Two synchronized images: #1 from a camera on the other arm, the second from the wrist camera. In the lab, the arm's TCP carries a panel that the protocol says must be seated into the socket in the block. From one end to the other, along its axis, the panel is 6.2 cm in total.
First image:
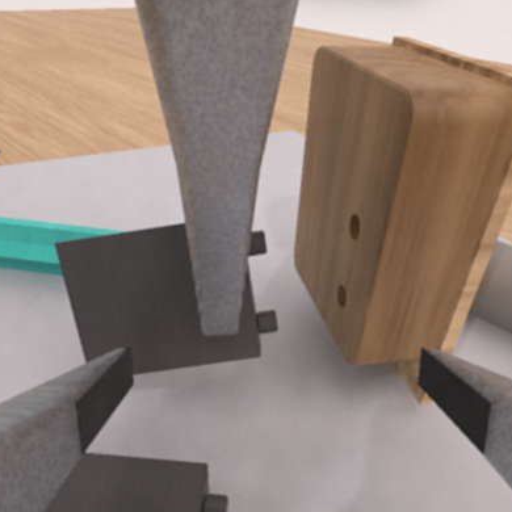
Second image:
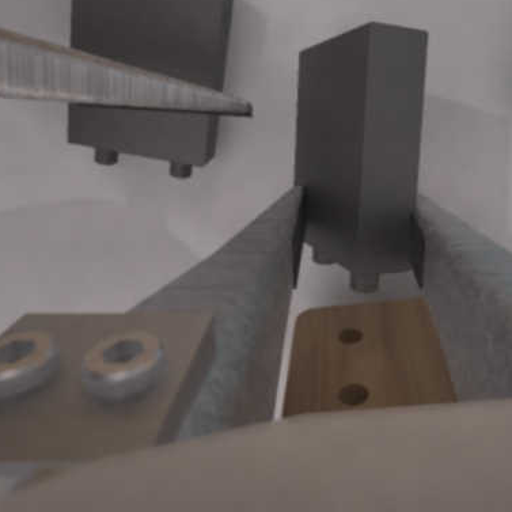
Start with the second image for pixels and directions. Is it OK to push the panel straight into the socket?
No. Tilt the panel's tail end 9° left and 10° towards the camera, pivoting on its tip. Twist it 25° clockwise, as seen from its tail end. Move the panel 4.5 mm towards the camera. Then guide it straight in.
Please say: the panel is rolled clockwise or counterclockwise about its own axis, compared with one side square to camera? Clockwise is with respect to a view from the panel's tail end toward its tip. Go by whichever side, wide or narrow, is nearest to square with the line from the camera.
counterclockwise
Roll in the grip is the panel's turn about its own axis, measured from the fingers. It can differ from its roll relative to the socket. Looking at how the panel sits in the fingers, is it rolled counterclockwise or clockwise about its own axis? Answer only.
counterclockwise
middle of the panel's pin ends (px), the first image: (271, 282)
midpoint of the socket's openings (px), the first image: (347, 263)
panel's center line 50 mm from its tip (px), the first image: (118, 304)
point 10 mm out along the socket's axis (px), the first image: (318, 266)
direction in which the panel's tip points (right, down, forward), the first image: [0.99, -0.14, -0.04]
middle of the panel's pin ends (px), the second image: (342, 274)
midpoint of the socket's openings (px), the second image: (351, 362)
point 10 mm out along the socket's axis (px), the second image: (348, 331)
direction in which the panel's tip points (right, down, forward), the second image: [-0.05, 0.99, 0.11]
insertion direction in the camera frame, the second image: [0.11, 0.95, 0.28]
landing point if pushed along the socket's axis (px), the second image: (351, 352)
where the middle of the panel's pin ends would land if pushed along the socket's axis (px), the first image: (345, 275)
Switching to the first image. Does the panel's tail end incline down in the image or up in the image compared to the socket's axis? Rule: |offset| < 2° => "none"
down
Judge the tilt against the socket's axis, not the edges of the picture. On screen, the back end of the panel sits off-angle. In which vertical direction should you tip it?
Up
